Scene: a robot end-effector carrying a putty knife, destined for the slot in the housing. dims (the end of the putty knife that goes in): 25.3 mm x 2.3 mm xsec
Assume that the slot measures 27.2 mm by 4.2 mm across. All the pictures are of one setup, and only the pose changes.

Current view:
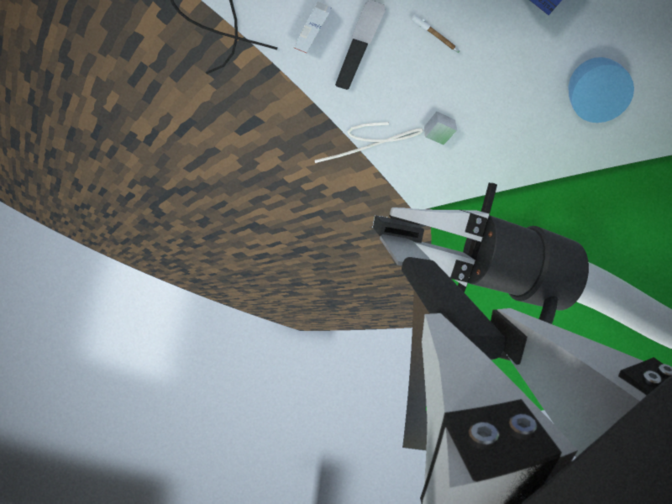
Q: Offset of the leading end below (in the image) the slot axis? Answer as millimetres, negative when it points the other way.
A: +3
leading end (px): (394,236)

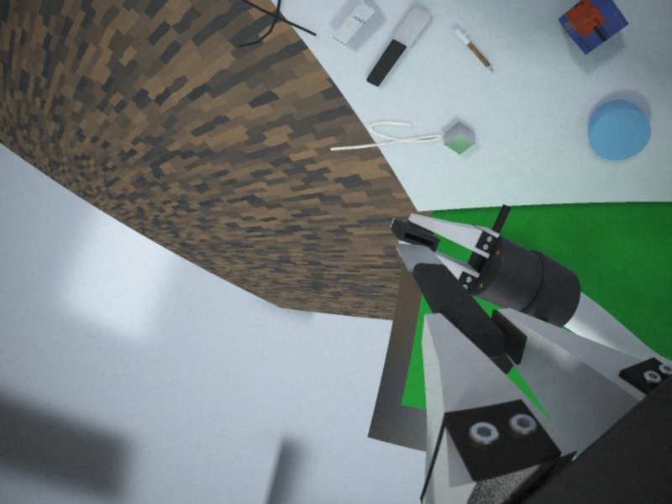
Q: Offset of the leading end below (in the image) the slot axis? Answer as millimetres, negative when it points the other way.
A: +1
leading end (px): (410,245)

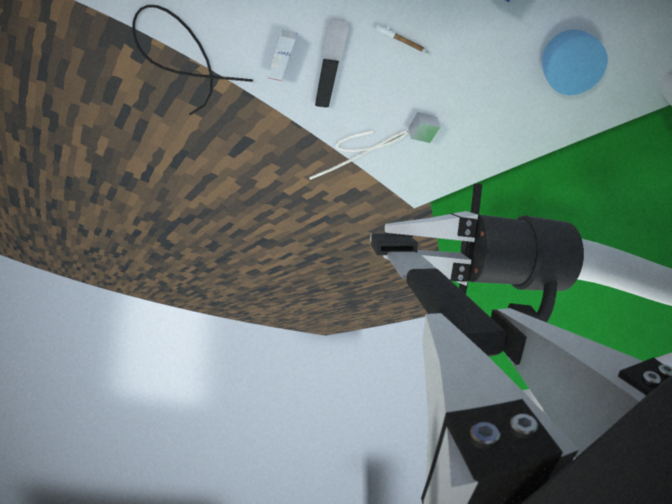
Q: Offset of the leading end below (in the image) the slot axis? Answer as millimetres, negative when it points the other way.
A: 0
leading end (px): (401,252)

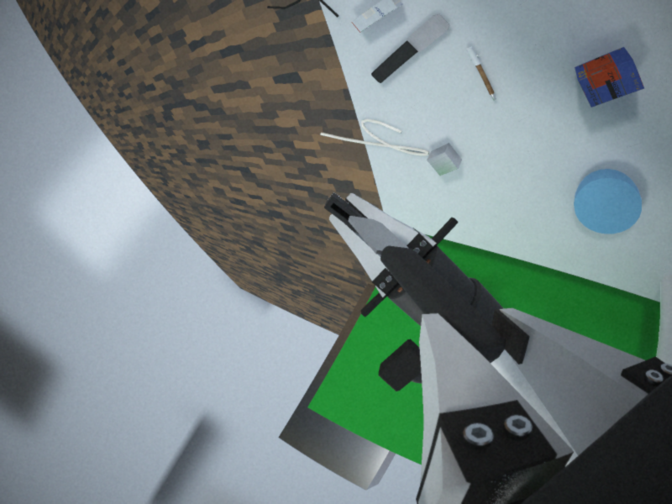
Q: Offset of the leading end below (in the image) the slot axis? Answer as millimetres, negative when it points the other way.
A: -1
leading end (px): (361,218)

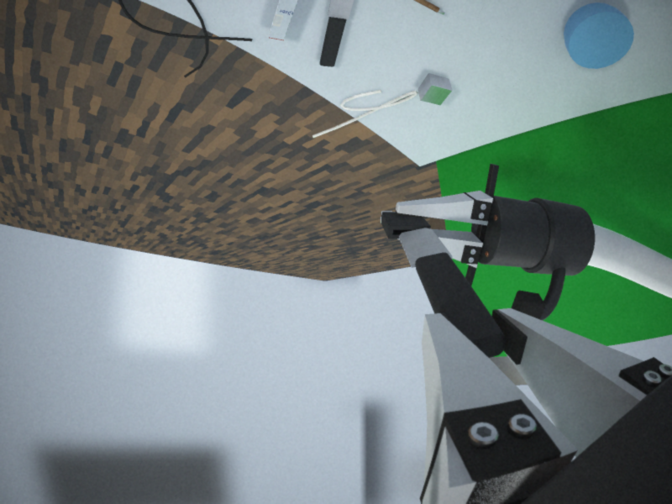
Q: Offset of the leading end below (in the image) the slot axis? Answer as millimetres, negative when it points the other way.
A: -4
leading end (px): (413,231)
